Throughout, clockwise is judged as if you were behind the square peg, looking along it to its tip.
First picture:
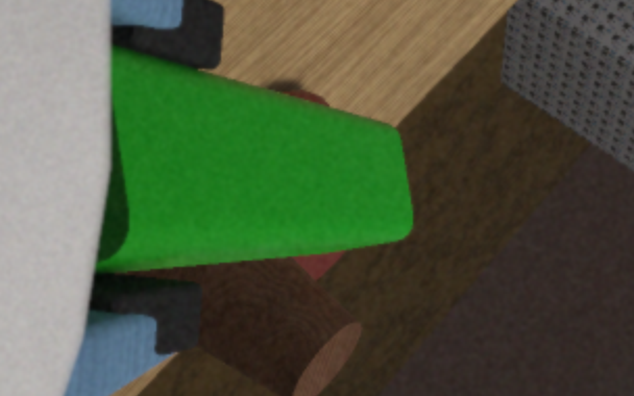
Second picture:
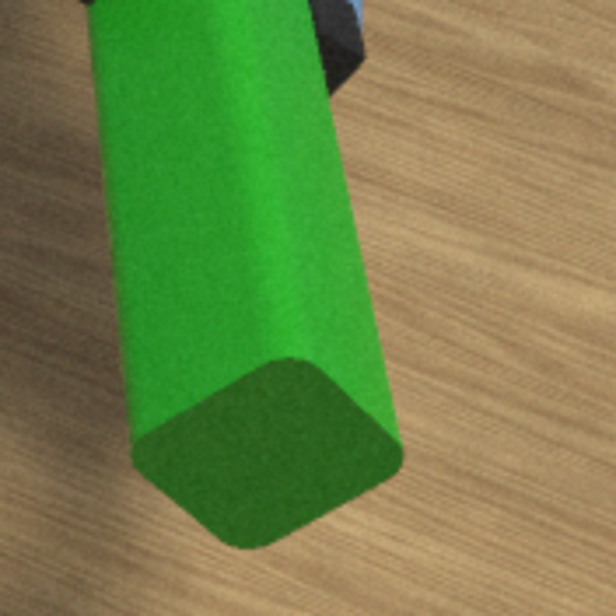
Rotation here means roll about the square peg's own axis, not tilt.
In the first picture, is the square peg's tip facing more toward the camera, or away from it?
away
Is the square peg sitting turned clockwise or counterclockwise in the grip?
counterclockwise
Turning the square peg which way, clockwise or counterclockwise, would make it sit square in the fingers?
clockwise
